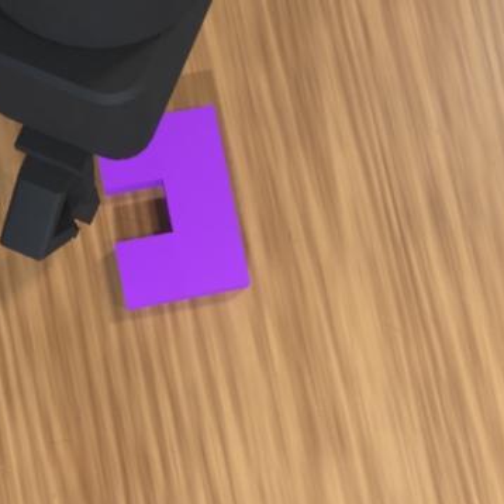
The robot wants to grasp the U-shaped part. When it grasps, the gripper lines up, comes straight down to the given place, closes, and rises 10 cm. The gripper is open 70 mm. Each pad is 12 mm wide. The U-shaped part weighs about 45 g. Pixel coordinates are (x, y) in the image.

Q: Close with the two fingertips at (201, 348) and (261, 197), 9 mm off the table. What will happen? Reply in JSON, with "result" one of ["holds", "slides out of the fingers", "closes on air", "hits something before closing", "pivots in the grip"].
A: {"result": "slides out of the fingers"}
